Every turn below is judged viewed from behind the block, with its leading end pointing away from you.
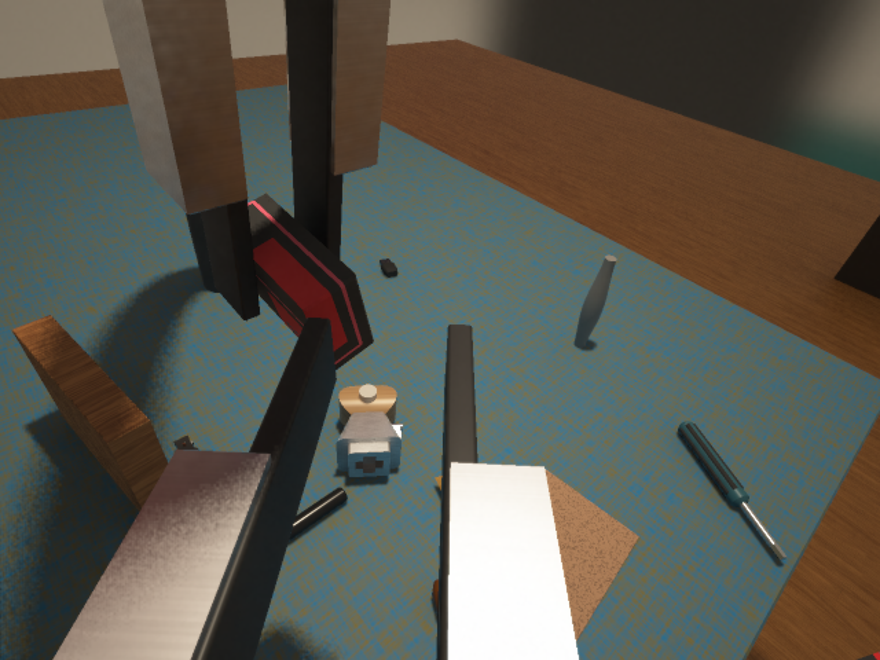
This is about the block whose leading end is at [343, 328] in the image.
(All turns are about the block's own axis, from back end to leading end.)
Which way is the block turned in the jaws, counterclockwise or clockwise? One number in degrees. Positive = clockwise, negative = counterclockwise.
16

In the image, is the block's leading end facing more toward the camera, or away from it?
toward

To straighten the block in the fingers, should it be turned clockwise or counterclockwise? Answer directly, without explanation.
counterclockwise
